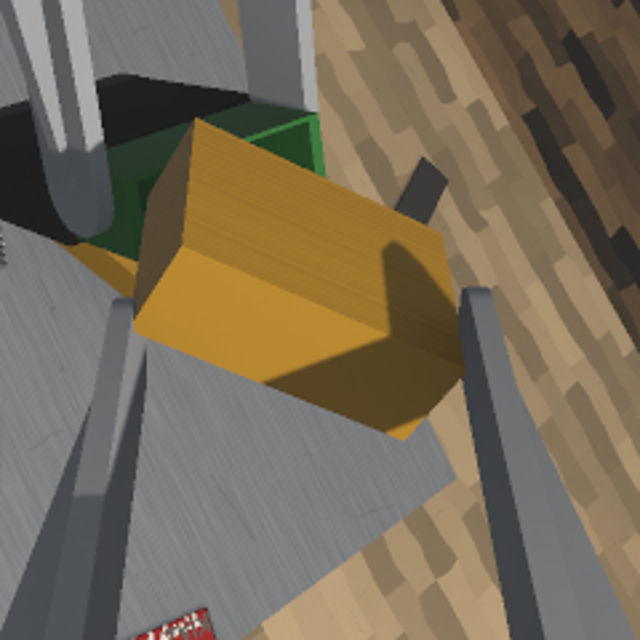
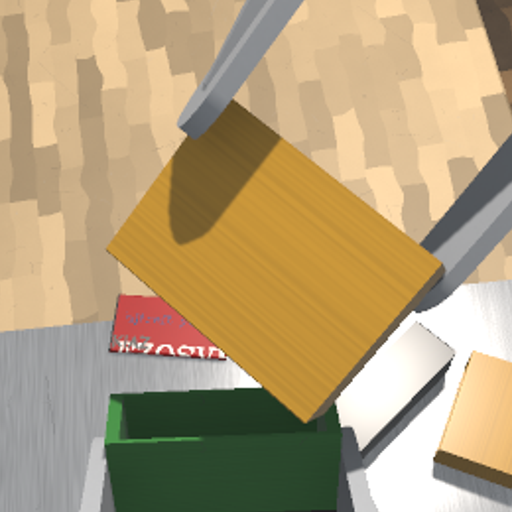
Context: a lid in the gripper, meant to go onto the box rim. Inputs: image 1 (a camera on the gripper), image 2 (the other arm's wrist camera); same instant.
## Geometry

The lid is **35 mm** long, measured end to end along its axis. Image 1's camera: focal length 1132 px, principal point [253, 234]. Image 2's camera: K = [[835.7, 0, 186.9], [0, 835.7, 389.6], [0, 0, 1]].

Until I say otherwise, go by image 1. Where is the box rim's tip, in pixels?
[232, 183]

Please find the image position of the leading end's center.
[296, 213]

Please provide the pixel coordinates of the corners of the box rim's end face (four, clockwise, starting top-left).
[122, 181], [318, 112], [327, 185], [137, 262]

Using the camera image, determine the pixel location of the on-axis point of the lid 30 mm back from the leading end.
[299, 329]

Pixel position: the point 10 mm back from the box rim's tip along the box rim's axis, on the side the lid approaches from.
[266, 192]

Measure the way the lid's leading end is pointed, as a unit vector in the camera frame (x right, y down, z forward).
[0.01, -0.60, 0.80]

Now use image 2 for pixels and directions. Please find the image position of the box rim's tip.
[221, 413]

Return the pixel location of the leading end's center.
[216, 334]

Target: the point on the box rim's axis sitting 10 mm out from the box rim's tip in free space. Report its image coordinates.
[219, 373]

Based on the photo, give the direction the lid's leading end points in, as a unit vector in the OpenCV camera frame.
[-0.60, 0.76, 0.26]

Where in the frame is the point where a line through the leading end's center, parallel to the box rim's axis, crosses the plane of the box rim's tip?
[219, 404]

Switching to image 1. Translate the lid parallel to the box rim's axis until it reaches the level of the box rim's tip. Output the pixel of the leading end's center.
[235, 197]

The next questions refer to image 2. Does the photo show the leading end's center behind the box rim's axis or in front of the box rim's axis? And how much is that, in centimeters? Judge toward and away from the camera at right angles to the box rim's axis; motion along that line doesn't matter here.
Behind, 0.28 cm

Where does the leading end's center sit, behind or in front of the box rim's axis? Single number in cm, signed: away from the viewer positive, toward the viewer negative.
0.28

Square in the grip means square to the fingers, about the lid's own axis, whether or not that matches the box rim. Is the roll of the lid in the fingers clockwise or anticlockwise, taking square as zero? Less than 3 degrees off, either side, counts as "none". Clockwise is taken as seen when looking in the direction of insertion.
Clockwise

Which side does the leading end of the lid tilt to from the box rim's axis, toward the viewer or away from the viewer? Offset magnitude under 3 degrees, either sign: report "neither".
Toward

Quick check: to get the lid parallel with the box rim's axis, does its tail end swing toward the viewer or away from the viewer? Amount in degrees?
Toward, 21.5 degrees

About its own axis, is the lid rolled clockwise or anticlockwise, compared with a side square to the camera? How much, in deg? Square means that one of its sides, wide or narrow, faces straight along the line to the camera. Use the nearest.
Clockwise, 13.6 degrees

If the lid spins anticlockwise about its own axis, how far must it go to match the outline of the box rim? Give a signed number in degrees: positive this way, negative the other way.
30.7

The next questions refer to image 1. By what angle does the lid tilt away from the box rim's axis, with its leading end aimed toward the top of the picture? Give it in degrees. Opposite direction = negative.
33.9
